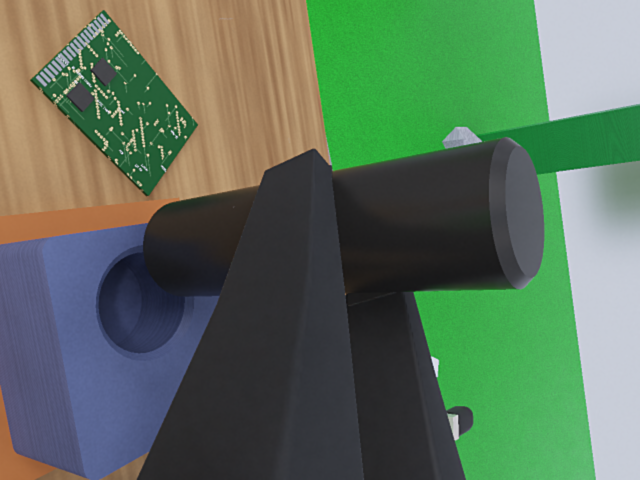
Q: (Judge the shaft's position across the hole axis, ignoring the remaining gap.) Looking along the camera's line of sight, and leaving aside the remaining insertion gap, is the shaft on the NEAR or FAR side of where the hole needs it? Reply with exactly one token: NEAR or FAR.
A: FAR
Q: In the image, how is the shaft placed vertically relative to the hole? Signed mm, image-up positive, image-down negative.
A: +14.6 mm
